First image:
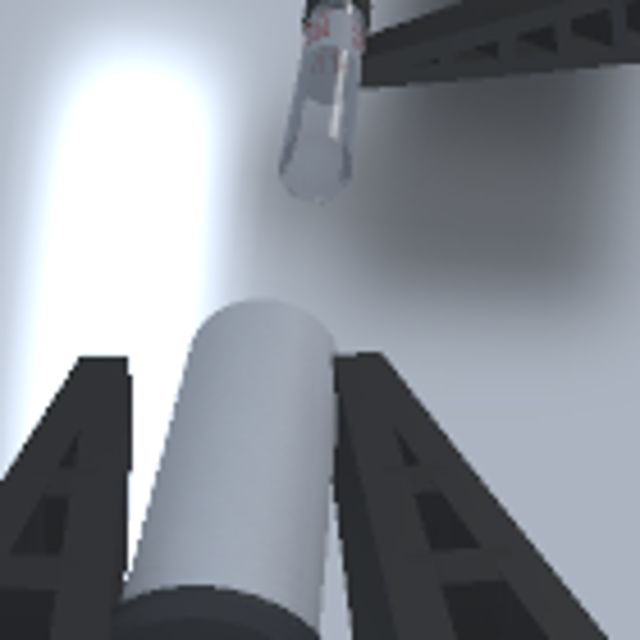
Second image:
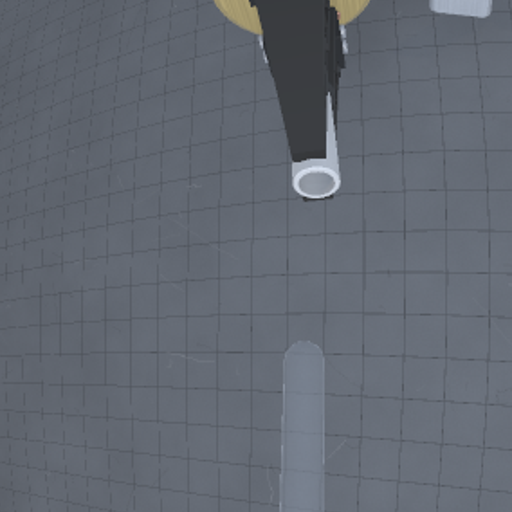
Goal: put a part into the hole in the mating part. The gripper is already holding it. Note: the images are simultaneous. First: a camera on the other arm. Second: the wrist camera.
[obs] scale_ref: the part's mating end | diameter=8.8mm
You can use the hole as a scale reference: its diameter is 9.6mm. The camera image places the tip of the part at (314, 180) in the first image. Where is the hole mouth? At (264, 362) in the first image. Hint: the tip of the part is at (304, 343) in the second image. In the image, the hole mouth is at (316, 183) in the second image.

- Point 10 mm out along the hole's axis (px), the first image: (273, 304)
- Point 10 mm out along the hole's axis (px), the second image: (318, 212)
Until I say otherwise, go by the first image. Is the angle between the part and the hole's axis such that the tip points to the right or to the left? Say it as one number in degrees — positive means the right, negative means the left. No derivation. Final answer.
-1
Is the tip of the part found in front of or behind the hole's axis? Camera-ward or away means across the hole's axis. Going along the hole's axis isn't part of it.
Behind
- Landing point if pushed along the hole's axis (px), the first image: (284, 411)
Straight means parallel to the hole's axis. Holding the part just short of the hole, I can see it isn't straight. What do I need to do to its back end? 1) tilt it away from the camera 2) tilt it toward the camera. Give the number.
2
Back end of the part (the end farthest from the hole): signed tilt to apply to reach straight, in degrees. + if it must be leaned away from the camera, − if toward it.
-2°
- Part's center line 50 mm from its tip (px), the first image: (332, 55)
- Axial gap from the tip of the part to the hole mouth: 48.2 mm
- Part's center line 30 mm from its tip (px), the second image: (302, 477)
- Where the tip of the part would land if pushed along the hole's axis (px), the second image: (297, 181)
